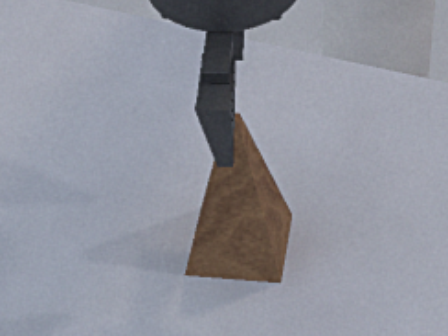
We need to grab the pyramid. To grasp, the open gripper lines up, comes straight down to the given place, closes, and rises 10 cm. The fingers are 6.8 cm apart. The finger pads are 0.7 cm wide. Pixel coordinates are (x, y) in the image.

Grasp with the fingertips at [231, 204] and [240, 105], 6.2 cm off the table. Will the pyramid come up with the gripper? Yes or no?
Yes
